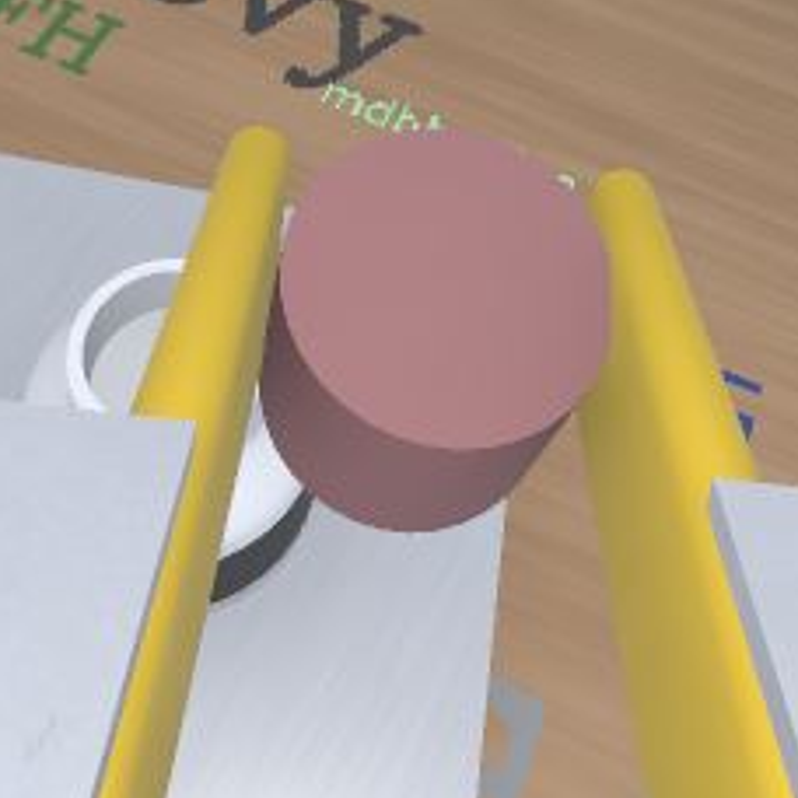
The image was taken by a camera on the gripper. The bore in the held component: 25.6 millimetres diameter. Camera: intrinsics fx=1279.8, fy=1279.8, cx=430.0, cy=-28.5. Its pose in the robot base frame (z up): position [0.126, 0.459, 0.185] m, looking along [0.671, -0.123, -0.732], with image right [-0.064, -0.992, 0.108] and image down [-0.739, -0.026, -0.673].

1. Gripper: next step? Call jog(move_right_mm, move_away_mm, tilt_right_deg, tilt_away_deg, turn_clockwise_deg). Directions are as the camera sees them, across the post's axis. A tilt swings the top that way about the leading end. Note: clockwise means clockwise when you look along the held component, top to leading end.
jog(-25.7, 9.9, -4, 4, 0)
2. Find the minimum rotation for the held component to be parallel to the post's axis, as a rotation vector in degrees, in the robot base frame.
[-4, 4, 0]
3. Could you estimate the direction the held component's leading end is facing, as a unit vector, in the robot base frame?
[0.07, 0.07, -1.00]
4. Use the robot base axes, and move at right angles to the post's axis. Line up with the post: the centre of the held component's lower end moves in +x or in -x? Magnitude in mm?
+x, 10.8 mm
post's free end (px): [169, 346]
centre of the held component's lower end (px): [405, 378]
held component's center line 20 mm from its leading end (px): [441, 297]
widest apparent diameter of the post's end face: 205 px
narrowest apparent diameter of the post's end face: 182 px
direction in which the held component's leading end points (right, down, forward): [-0.18, 0.61, 0.77]
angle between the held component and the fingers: 56°
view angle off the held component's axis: 23°
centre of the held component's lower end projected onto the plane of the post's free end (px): [394, 434]
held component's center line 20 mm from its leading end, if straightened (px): [426, 283]
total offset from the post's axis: 27.5 mm
